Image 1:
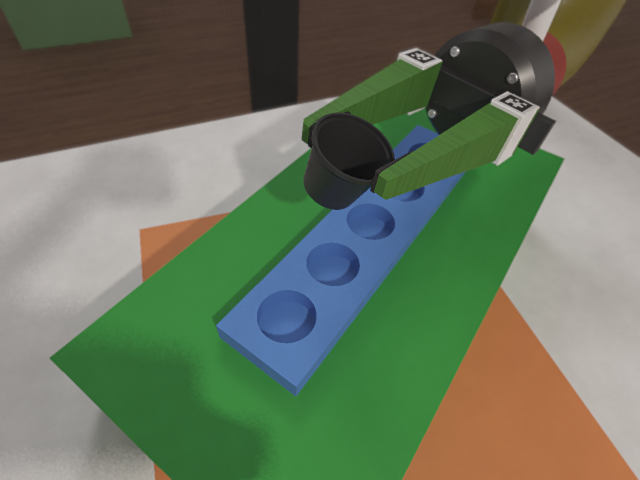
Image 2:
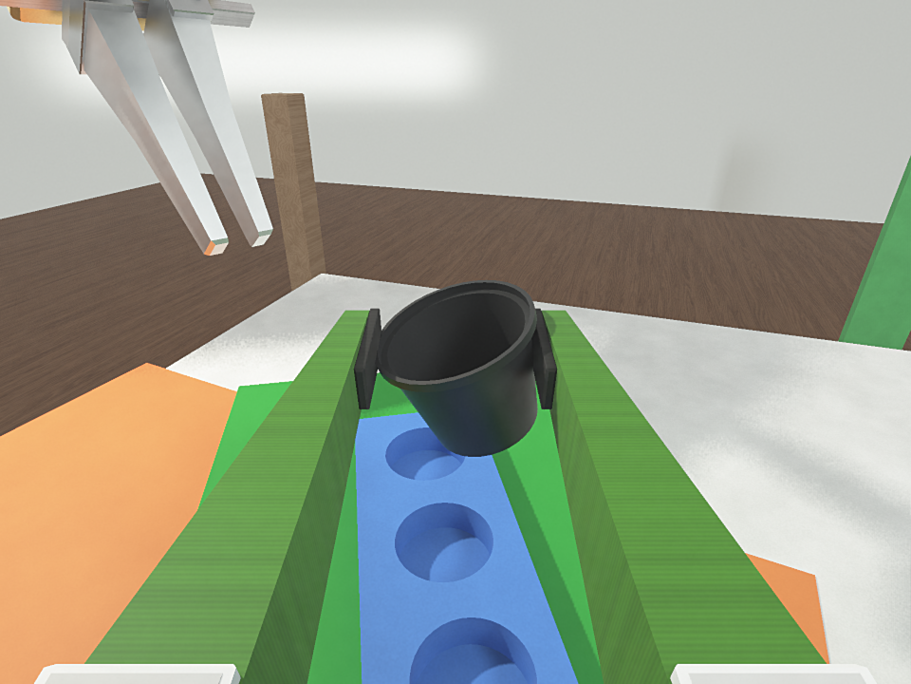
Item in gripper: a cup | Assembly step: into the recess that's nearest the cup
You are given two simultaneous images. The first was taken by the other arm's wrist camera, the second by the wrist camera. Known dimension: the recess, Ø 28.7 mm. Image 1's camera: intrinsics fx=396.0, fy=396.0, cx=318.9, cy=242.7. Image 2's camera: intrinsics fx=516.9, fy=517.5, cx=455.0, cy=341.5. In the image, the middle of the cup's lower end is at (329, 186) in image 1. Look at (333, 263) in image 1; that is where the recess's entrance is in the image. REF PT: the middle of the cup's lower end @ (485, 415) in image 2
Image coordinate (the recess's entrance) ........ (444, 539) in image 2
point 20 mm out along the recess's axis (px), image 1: (336, 239)
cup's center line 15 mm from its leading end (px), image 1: (342, 165)
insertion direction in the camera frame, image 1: [-0.06, 0.63, 0.77]
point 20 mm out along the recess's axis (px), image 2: (443, 487)
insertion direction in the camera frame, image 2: [0.00, 0.88, 0.47]
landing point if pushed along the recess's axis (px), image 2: (481, 547)
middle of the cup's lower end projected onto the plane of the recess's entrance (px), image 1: (323, 248)
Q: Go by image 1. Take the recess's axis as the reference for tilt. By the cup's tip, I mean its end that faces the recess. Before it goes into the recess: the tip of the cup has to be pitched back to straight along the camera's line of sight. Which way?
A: Toward the lens
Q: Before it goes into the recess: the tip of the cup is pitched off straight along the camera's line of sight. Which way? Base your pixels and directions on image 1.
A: Away from the lens
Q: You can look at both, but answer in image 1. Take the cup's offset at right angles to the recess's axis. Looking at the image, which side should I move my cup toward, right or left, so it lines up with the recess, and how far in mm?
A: Right, 6 mm
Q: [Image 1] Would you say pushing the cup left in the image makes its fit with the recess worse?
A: Yes
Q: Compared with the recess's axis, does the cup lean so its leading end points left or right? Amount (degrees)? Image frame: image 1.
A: 18° left
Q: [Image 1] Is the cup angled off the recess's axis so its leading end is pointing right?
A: no
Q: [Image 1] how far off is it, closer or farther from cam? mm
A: farther, 9 mm
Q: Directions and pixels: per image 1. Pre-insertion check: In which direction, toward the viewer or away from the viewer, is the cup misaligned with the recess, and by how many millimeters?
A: Away from the viewer, 9 mm
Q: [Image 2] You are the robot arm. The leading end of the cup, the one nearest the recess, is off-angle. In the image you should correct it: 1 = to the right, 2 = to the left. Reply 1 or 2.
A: 2
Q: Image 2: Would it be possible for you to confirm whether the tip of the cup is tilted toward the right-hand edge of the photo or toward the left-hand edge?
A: It is tilted toward the right-hand edge.
